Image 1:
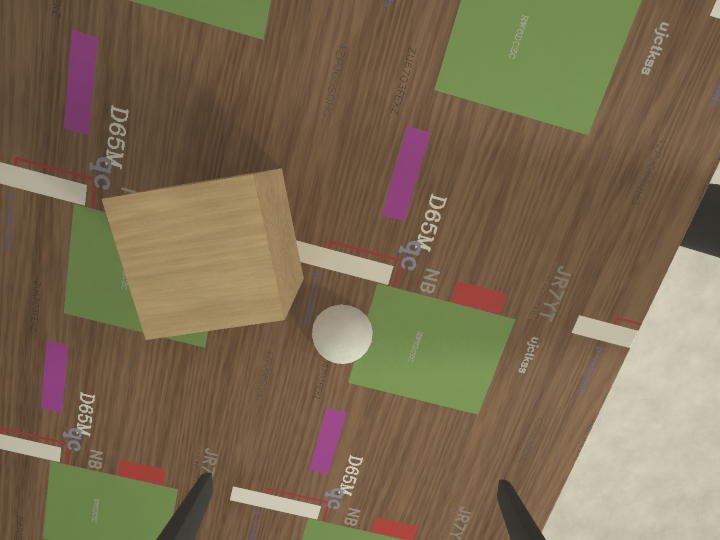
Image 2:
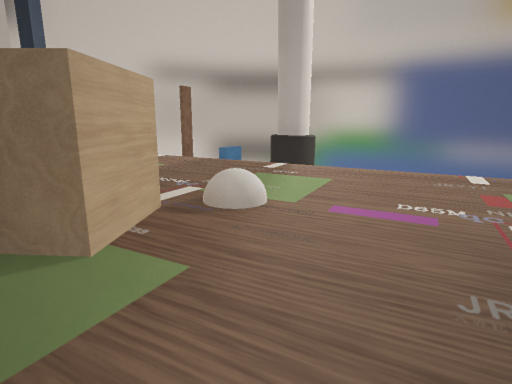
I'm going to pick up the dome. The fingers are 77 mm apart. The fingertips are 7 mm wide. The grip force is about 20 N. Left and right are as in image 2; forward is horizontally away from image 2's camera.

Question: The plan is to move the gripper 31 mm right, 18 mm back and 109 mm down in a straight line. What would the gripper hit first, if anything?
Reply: Nothing
